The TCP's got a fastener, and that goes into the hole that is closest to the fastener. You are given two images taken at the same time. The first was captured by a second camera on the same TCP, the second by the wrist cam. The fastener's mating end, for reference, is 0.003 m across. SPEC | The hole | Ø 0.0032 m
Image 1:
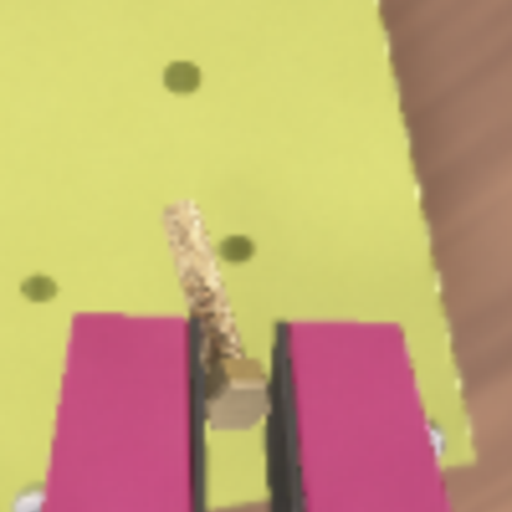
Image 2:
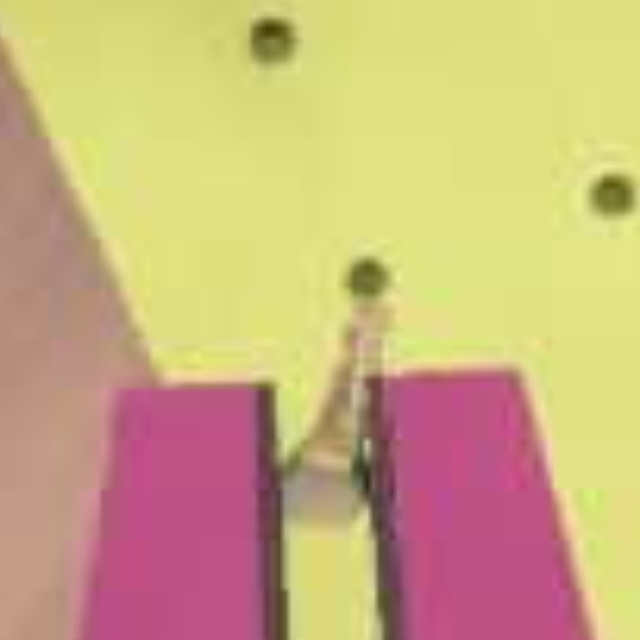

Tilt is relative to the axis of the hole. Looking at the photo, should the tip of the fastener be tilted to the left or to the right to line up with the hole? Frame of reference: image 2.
To the left.

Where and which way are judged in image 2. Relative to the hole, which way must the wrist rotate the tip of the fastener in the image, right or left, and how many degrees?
Left, 10.9 degrees

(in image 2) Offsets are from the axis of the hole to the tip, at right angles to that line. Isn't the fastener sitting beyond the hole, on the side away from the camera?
No

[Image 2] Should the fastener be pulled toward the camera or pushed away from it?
pushed

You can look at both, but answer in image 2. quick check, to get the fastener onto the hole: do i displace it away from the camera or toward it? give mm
away from the camera, 4 mm
